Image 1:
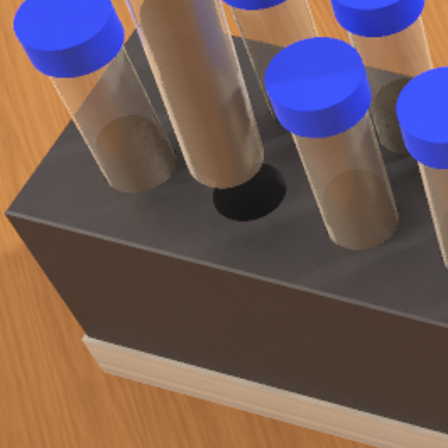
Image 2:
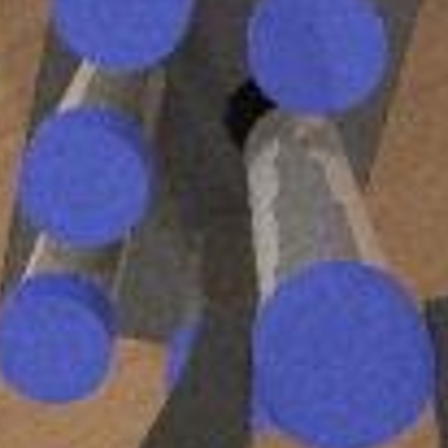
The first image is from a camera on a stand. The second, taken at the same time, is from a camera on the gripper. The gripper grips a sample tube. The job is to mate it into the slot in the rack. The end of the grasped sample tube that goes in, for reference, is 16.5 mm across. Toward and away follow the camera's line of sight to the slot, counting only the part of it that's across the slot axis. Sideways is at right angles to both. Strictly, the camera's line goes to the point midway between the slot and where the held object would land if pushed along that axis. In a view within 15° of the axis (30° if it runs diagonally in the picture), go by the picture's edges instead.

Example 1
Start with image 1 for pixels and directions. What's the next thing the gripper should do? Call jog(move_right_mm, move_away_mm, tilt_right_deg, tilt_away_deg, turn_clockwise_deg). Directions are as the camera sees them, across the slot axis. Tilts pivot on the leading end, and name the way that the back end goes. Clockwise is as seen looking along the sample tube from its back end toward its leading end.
jog(1.9, 3.5, -3, 5, 0)
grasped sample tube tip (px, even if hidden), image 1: (226, 159)
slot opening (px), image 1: (249, 191)
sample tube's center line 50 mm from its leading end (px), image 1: (179, 15)
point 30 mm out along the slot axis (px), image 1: (215, 110)
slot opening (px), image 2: (270, 117)
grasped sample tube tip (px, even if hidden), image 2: (292, 149)
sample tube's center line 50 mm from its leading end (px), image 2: (314, 243)
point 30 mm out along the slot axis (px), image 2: (269, 176)
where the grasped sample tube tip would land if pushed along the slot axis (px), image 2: (291, 116)
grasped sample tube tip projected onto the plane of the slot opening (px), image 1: (246, 205)

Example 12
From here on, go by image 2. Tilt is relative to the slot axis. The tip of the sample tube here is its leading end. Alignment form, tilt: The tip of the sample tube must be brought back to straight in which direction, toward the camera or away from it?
The tip must be brought back 5° toward the camera.

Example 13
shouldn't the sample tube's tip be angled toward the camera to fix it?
yes
